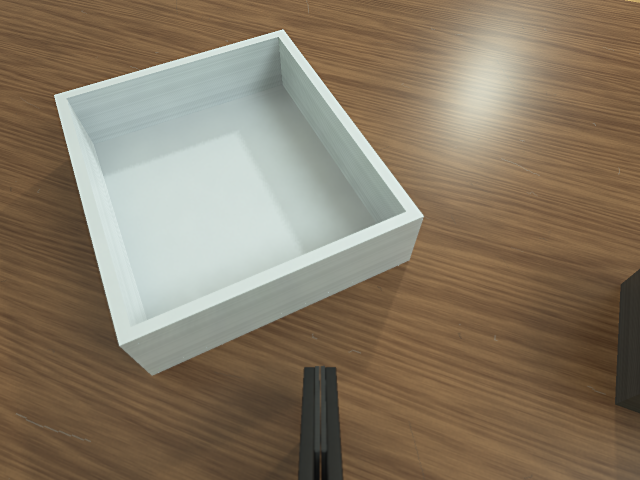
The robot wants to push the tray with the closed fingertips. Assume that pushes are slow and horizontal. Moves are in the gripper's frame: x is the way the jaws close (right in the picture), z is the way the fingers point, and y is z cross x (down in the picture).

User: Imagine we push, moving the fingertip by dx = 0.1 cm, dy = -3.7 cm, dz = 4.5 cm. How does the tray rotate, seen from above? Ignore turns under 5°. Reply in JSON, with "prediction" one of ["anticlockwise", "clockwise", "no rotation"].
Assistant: {"prediction": "anticlockwise"}

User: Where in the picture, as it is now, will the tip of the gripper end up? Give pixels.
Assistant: [322, 232]

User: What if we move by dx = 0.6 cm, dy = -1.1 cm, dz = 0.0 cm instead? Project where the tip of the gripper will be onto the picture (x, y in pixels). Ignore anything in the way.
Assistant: [342, 368]

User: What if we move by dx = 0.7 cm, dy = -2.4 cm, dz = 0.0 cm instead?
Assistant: [345, 326]
